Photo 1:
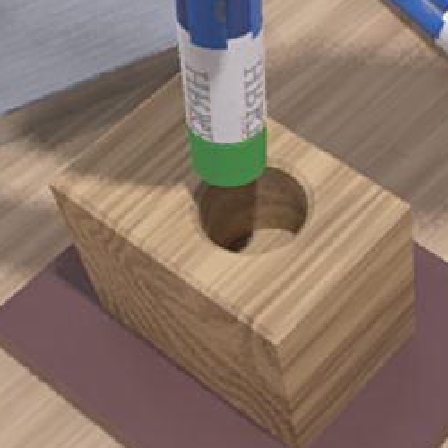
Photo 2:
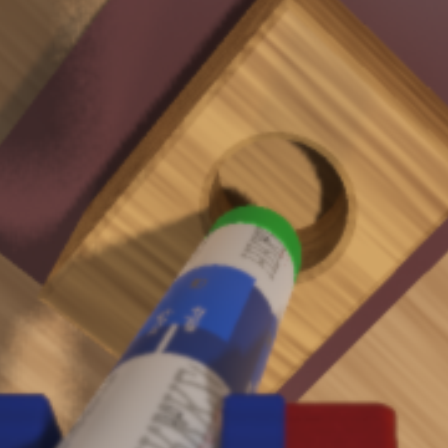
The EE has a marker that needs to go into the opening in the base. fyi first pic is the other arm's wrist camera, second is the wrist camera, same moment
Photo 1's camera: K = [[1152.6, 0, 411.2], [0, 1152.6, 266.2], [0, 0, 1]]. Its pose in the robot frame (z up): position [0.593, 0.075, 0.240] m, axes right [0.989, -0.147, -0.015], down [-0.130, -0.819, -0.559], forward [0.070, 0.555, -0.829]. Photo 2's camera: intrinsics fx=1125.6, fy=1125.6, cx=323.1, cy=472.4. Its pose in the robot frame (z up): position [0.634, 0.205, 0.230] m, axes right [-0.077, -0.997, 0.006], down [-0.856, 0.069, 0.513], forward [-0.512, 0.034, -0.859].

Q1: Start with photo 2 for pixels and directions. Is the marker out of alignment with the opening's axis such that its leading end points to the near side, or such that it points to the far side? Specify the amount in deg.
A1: 4.8 deg to the far side

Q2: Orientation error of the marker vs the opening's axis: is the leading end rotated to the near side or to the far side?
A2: Far side

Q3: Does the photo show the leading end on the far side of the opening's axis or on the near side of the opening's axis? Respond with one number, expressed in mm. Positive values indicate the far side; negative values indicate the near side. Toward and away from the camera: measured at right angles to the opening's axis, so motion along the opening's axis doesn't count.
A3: 3.6

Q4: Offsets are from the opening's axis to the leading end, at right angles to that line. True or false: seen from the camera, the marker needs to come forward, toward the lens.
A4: True
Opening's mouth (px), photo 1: [252, 204]
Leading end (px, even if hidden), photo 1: [229, 162]
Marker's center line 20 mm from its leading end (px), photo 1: [224, 84]
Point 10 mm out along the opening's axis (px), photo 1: [245, 172]
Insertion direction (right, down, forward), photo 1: [0.02, 0.56, 0.83]
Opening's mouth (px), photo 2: [278, 212]
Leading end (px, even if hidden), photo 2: [254, 252]
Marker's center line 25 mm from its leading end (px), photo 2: [229, 300]
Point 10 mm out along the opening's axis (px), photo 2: [276, 233]
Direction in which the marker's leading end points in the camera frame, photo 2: [0.07, -0.43, 0.90]
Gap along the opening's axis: 9.3 mm
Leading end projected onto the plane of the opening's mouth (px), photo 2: [257, 232]
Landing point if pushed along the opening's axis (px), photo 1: [236, 192]

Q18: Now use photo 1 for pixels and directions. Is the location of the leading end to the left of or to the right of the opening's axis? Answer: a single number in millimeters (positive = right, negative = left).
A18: -2.5

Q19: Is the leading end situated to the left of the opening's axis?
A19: Yes

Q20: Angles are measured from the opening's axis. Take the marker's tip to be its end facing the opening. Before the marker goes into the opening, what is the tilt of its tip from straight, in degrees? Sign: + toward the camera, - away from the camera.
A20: +3.5°

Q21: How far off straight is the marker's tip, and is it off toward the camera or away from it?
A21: 3.5°, toward the camera
